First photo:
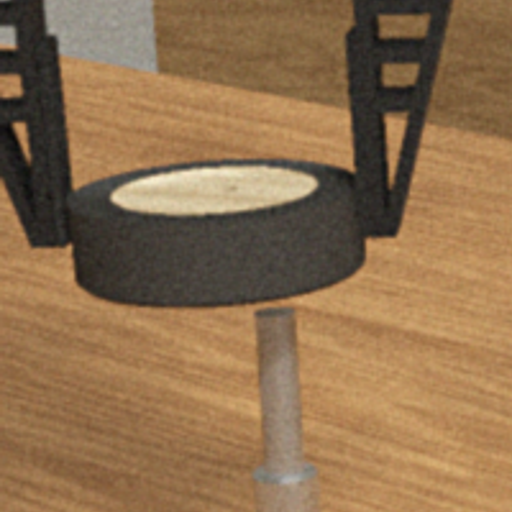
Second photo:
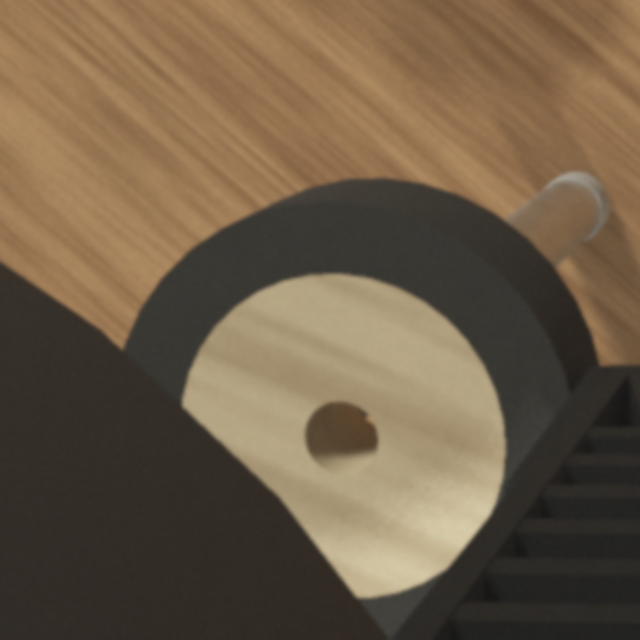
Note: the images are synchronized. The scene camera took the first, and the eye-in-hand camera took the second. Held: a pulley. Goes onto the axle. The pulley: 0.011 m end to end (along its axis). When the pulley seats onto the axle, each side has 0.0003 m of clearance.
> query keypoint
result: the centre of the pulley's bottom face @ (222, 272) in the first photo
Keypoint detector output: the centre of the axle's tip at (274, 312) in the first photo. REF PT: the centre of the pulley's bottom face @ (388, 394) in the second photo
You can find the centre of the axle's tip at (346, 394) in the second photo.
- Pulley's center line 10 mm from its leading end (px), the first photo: (215, 198)
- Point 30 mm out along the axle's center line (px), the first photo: (260, 91)
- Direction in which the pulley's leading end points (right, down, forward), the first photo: [0.03, 0.95, 0.30]
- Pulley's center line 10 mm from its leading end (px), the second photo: (346, 433)
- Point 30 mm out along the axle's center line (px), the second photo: (191, 521)
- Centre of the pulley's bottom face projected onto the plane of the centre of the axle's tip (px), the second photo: (412, 373)
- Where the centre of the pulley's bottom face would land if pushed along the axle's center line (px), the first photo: (225, 316)

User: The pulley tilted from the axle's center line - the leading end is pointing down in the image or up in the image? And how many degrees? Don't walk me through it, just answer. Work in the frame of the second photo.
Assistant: 0°

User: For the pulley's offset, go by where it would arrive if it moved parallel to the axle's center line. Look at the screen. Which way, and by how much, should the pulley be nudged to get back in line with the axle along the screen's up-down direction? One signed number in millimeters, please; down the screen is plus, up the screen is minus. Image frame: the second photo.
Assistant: +2.2 mm

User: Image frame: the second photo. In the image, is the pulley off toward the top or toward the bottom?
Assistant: Top

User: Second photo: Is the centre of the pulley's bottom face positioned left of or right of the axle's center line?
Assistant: Right

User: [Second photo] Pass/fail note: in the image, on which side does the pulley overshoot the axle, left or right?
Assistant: Right
